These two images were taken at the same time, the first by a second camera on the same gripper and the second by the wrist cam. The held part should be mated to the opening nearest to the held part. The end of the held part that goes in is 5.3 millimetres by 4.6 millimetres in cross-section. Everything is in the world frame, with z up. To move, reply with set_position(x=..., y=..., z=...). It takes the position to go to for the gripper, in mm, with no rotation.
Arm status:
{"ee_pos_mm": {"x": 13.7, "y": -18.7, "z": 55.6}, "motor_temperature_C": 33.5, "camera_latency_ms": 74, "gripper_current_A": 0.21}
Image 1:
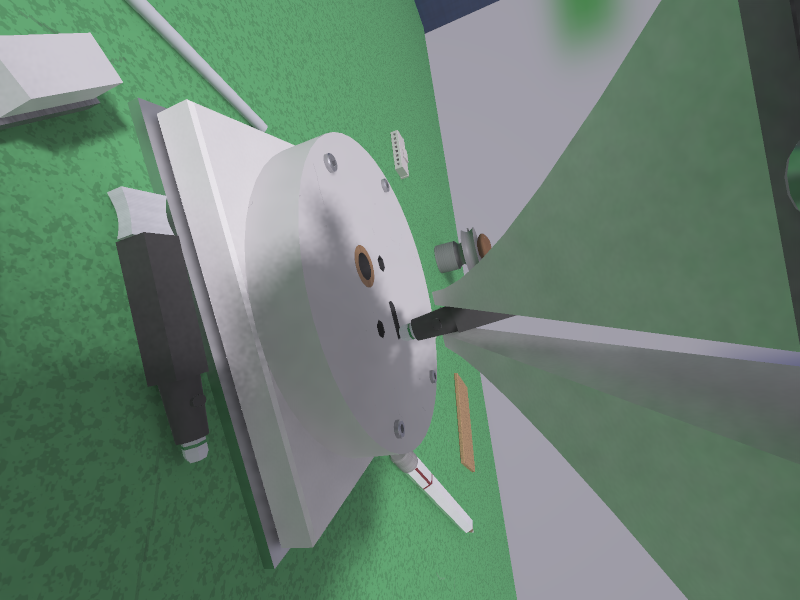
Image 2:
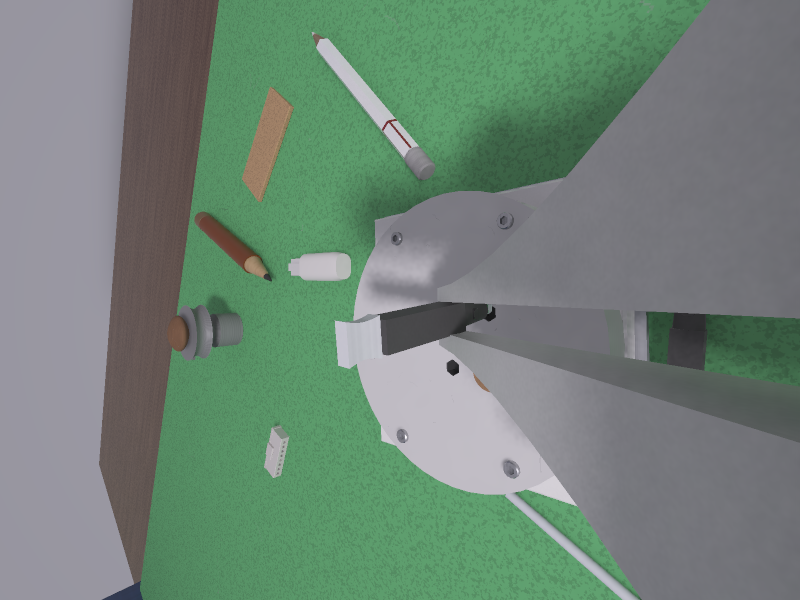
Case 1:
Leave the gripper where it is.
set_position(x=13.7, y=-18.7, z=55.6)

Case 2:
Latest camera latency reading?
74 ms
